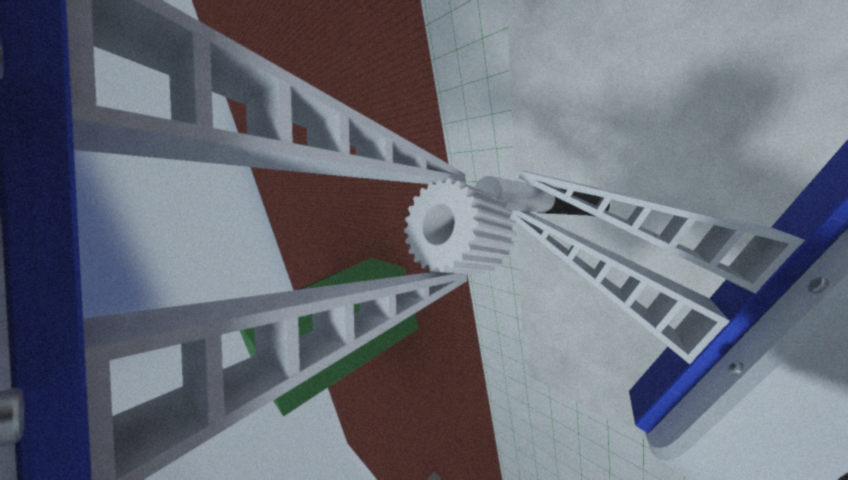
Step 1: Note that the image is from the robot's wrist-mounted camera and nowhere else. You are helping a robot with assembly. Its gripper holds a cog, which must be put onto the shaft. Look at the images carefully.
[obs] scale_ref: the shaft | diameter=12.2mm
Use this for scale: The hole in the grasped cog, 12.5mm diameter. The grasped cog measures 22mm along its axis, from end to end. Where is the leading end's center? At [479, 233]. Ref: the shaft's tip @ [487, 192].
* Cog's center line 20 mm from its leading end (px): [443, 225]
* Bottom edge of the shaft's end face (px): [486, 209]
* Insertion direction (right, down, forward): [0.67, -0.04, 0.74]
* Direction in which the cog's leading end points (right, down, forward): [0.67, 0.11, 0.74]
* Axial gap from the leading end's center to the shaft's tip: 8 mm
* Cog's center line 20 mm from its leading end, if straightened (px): [442, 235]
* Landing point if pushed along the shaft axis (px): [491, 233]

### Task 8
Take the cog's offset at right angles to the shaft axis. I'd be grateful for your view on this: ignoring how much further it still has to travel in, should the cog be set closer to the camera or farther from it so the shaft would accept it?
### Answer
farther

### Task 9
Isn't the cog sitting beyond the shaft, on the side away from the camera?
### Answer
No

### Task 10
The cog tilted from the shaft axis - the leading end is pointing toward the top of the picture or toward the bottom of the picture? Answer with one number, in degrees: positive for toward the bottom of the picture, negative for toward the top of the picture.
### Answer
8

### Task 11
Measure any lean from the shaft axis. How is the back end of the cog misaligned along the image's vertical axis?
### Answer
Tilted up
